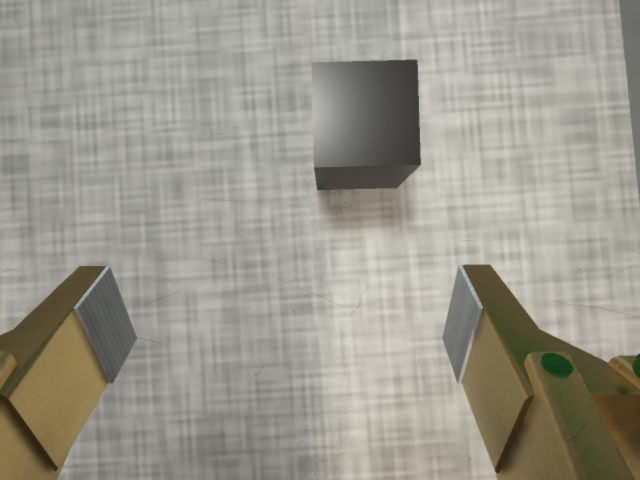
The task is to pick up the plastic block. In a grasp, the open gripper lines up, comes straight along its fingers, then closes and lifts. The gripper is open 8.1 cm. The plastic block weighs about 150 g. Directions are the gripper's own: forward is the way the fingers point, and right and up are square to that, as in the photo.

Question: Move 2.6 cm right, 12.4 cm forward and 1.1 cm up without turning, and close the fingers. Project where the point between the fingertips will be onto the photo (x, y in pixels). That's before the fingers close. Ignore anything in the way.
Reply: (357, 120)

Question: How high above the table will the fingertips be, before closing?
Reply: 5.7 cm

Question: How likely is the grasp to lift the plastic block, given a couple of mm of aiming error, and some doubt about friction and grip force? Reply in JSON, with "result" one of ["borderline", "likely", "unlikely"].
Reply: {"result": "likely"}
